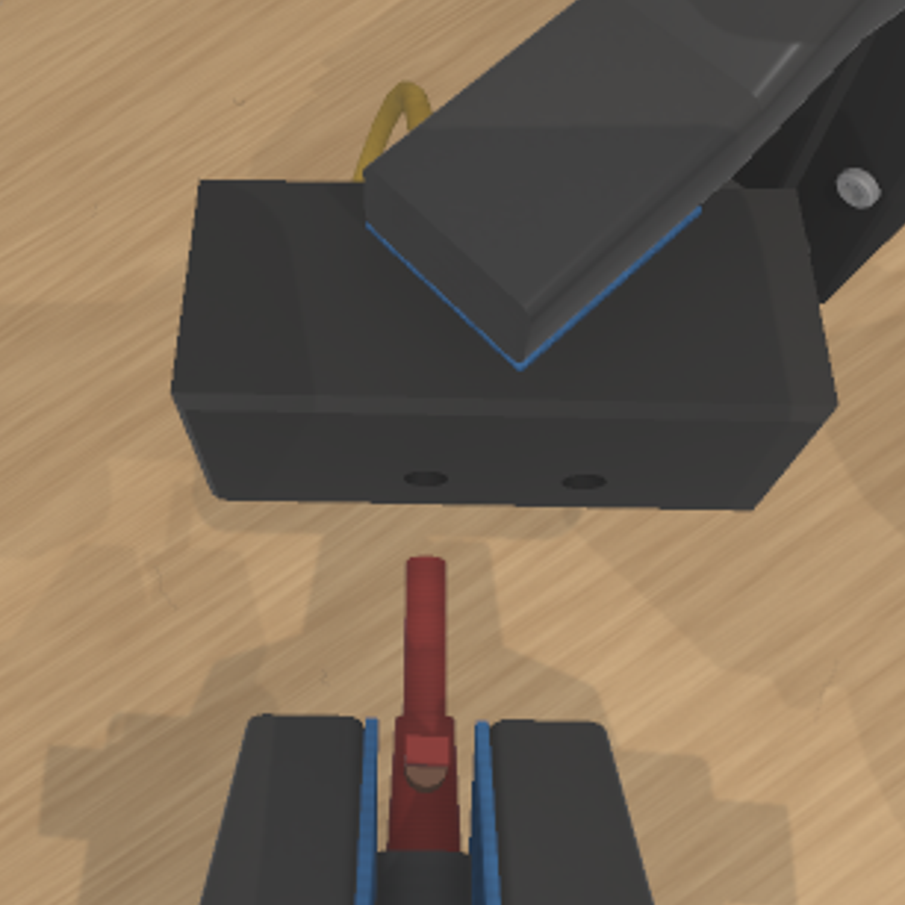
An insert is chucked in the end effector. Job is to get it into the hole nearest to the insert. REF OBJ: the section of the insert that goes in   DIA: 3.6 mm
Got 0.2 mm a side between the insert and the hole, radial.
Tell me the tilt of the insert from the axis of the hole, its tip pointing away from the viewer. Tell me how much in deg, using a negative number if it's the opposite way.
0
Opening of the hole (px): (425, 478)
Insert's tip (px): (426, 561)
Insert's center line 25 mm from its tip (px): (423, 892)
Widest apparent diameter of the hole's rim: 44 px
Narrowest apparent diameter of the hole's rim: 15 px
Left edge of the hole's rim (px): (403, 478)
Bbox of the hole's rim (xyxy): [403, 471, 448, 486]
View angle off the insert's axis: 74°
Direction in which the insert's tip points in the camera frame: [0.02, -0.85, 0.53]
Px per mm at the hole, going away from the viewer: 3.8
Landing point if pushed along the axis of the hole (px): (426, 482)
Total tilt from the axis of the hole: 0°
